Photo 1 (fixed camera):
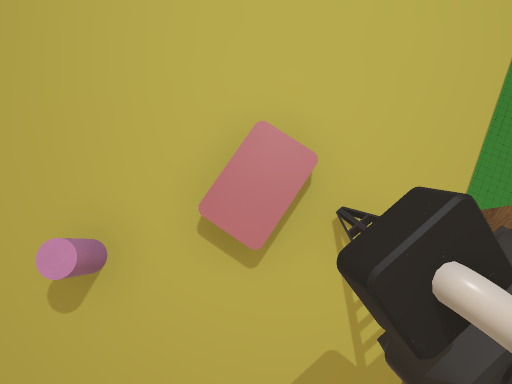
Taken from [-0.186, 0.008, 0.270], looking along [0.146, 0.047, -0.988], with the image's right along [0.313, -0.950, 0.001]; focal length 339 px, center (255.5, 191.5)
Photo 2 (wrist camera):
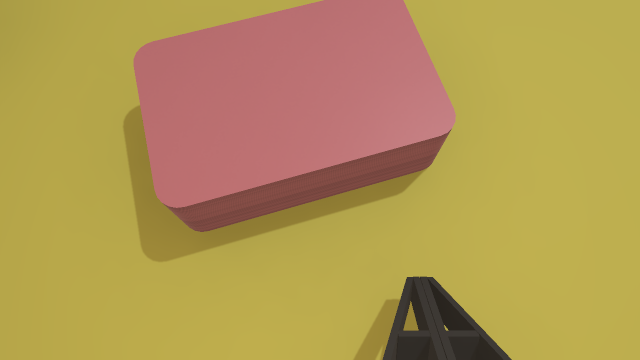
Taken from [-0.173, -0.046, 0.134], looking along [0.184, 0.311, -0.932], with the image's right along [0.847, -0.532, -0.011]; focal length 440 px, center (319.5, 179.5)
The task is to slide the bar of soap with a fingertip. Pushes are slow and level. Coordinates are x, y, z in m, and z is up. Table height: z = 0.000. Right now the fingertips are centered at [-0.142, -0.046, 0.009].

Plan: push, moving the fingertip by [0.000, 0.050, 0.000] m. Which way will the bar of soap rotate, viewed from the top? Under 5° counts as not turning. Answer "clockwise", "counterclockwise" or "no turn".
no turn

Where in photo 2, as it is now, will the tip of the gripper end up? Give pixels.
[323, 149]

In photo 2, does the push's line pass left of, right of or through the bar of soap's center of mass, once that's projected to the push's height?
Through it
